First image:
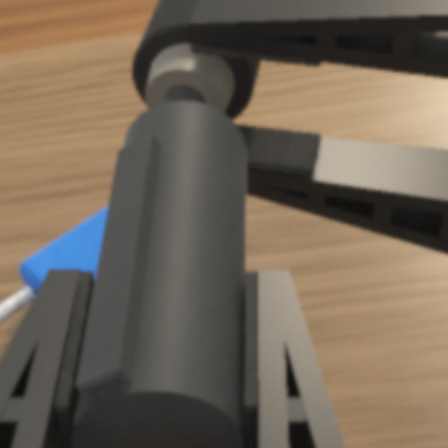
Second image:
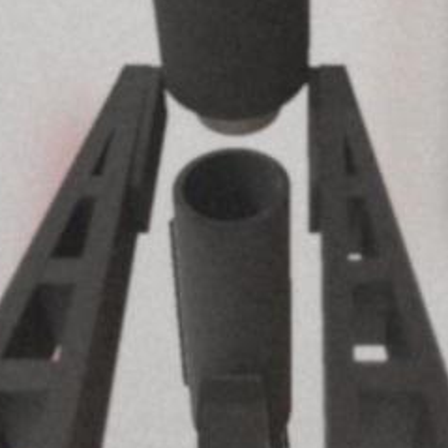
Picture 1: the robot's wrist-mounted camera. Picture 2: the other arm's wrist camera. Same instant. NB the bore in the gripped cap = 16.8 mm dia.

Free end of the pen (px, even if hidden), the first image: [178, 118]
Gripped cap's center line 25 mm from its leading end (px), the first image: [175, 254]

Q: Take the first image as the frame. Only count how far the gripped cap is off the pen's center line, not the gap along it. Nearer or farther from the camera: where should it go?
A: farther
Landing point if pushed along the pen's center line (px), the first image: [196, 112]
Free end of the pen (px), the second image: [239, 125]
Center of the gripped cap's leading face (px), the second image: [231, 184]
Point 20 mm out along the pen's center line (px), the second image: [244, 204]
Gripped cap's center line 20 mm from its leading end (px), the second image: [235, 270]
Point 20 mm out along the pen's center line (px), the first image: [154, 191]
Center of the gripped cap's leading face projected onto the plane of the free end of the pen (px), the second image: [228, 140]
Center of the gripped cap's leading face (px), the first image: [185, 150]
